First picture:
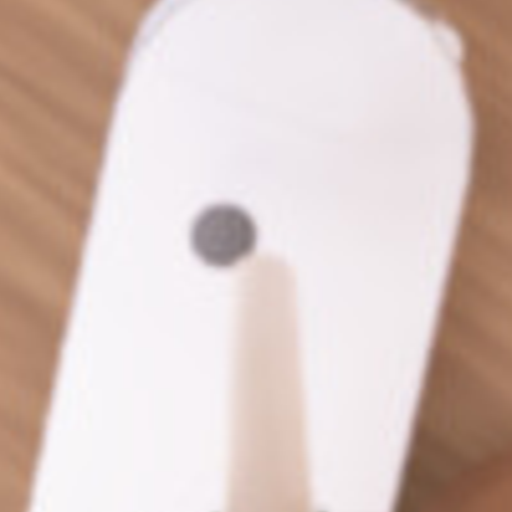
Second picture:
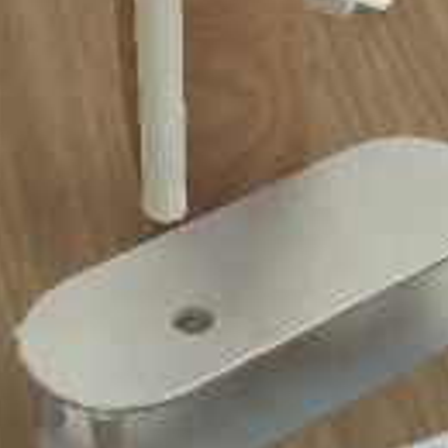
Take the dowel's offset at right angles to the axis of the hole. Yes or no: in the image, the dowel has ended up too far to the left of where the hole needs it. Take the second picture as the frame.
Yes
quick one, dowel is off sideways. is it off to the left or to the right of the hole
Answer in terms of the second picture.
to the left
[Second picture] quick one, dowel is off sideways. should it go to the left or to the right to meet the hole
to the right
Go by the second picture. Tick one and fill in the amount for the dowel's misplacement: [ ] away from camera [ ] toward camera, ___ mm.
Away from camera, 2.4 mm
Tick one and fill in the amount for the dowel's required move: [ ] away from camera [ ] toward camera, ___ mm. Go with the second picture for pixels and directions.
Toward camera, 2.4 mm
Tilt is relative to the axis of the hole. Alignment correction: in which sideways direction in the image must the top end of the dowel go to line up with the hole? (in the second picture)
Left
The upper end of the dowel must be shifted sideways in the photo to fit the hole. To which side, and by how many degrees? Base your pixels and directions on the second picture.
Left, 4°
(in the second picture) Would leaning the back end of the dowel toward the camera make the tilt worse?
No
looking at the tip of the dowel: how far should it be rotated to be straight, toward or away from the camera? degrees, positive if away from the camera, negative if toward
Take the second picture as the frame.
+4°
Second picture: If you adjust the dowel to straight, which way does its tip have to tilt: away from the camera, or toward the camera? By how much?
Away from the camera, 4 degrees
